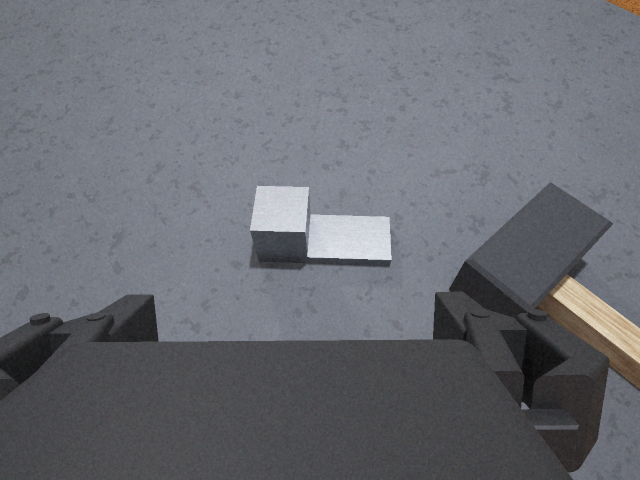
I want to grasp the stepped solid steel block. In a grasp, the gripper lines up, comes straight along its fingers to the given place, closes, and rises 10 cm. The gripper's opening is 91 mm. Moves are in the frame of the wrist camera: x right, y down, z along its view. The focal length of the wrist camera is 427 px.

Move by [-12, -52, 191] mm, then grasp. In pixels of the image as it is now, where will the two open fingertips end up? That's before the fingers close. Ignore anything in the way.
[234, 206] and [352, 205]

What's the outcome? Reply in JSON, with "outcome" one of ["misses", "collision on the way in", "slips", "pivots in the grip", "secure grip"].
{"outcome": "secure grip"}
